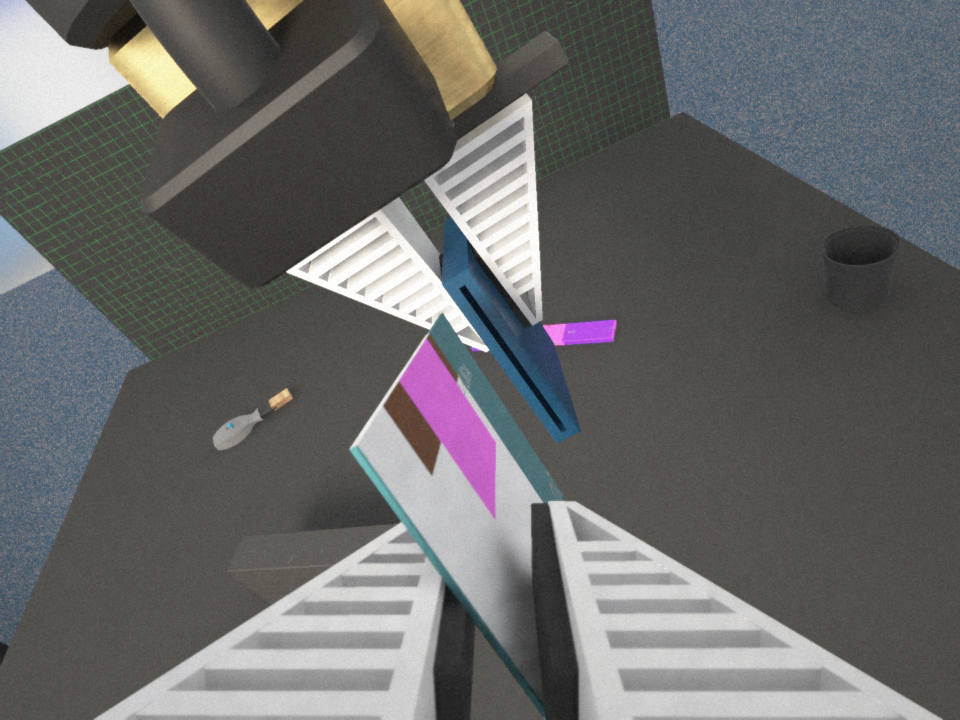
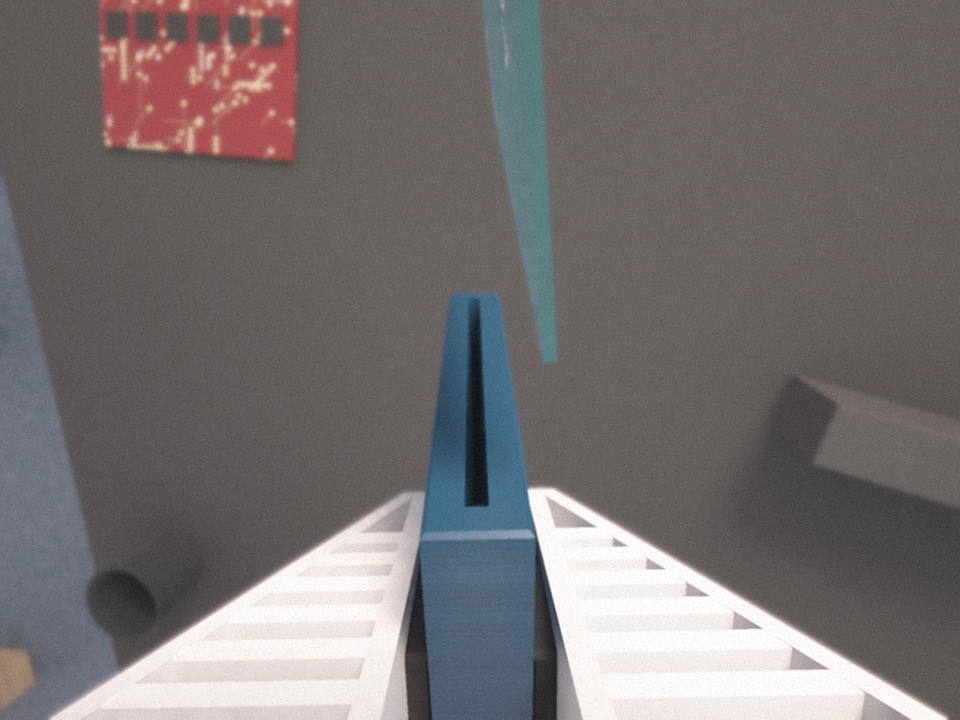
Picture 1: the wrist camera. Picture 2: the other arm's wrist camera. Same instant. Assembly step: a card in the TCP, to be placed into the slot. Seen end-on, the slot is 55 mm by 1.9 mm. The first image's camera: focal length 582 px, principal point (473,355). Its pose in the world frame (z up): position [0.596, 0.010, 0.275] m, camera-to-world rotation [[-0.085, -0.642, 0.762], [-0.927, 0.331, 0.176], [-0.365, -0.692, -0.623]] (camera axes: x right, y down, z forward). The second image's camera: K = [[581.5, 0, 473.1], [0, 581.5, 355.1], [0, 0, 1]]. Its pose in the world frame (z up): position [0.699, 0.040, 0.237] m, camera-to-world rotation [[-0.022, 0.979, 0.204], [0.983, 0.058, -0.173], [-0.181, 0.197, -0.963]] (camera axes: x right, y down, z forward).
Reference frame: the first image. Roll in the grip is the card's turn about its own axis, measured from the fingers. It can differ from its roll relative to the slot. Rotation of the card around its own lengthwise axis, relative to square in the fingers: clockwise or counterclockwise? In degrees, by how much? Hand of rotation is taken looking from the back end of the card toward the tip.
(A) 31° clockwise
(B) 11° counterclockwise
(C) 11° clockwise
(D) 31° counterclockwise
D
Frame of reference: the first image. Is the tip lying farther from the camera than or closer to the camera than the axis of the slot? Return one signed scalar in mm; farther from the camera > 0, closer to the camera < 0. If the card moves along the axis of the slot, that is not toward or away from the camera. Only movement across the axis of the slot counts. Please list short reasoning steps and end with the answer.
The first image: tip at (502,406), slot at (516,364)
The second image: tip at (514,193), slot at (474,364)
Let g be the gap along the axis, d the offset away from the first image's camera, and s the offset to the right in the first image
s ≈ -5.2 mm
In the first image it looks 9.4 mm out along the axis: 0.52 g + 0.85 d + 0.03 s = 9.4
In the second image it looks 17.1 mm out along the axis: 0.92 g + 0.36 d + 0.16 s = 17.1
Solving: g = 19.8 mm, d = -0.9 mm
=> -0.9
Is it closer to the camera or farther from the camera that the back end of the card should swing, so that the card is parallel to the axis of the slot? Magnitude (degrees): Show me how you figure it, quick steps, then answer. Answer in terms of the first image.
If it were straight, the card would be seen about 35° from end-on
It's seen about 17° from end-on
Its back end leans 35 - 17 = 18° closer to the camera, so its tip points farther from the camera
=> Farther, 18°
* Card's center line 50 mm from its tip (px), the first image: (505,499)
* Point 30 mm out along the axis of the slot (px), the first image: (529,431)
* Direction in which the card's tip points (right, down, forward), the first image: [0.04, -0.21, 0.98]
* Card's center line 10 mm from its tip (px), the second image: (504,88)
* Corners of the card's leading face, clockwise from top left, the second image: (494,116), (501,115), (554,349), (540,351)
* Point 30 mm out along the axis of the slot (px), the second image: (467,85)
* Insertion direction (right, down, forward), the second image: [0.02, 0.93, 0.38]
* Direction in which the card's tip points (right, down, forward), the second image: [0.13, 0.77, 0.63]
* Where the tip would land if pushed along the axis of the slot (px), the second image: (513,373)
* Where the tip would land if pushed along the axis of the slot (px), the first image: (497,364)
